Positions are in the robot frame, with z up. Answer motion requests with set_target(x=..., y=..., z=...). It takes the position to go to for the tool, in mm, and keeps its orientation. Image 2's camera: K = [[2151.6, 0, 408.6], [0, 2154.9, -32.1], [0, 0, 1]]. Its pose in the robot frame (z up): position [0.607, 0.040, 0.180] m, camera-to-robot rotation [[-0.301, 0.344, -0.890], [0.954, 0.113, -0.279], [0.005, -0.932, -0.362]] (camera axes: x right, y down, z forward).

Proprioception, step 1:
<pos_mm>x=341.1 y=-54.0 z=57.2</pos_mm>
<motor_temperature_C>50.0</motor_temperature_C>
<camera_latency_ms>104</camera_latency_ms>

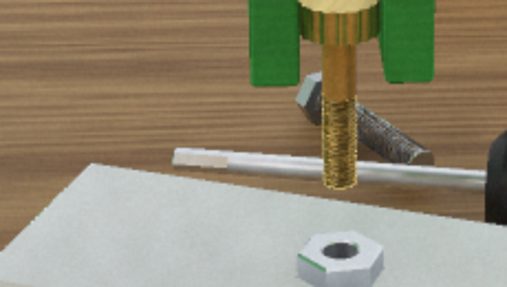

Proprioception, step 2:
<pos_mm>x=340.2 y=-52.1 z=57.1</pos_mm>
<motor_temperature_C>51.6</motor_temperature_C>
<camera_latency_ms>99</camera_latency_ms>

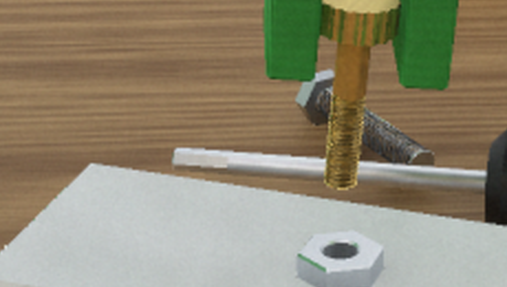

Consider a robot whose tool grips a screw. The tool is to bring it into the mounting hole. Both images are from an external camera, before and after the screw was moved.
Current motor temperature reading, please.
51.6 C
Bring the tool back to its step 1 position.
set_target(x=341.1, y=-54.0, z=57.2)
